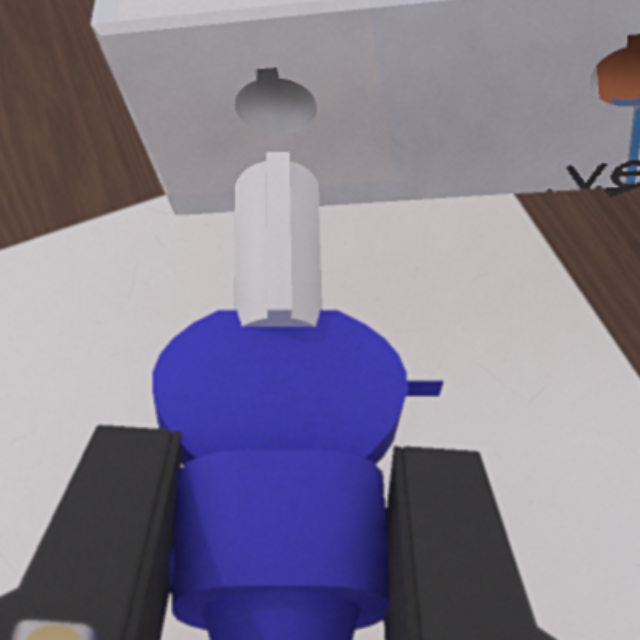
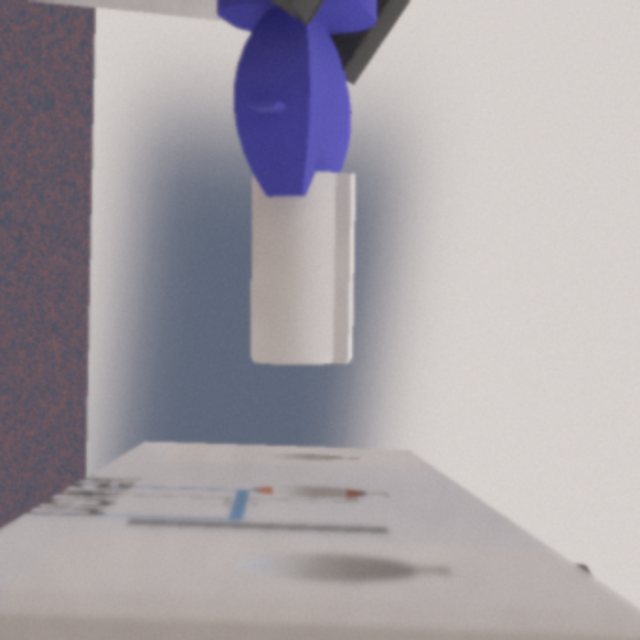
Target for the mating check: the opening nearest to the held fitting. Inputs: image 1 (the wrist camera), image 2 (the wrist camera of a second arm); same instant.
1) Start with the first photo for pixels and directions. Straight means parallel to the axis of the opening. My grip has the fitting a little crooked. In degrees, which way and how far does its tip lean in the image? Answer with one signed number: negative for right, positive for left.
4°

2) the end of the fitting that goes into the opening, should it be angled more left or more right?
right

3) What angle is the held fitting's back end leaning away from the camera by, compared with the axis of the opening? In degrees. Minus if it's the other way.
0

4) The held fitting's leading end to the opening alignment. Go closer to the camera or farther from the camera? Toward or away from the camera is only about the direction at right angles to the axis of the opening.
closer

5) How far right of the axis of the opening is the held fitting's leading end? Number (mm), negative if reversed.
1

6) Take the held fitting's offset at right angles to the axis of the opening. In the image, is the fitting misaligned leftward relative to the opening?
No

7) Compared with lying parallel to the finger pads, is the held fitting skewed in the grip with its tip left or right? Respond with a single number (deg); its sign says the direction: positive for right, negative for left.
-4

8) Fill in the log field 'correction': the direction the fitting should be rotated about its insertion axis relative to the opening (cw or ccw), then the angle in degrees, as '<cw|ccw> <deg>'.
ccw 12

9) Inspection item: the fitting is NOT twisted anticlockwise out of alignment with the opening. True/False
True
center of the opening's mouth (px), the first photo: x=275, y=106
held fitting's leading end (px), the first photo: x=276, y=185
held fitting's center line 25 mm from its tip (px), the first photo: x=278, y=352
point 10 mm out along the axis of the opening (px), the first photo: x=270, y=165
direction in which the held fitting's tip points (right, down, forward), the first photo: [0.00, -0.89, 0.46]
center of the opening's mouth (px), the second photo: x=302, y=456
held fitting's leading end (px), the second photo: x=293, y=361
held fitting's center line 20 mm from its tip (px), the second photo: x=295, y=201
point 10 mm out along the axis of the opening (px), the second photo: x=304, y=378
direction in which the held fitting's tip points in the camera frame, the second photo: [0.00, 0.99, 0.15]
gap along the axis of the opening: 12 mm
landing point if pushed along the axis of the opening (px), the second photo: x=290, y=456
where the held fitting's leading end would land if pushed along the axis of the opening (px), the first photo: x=282, y=113
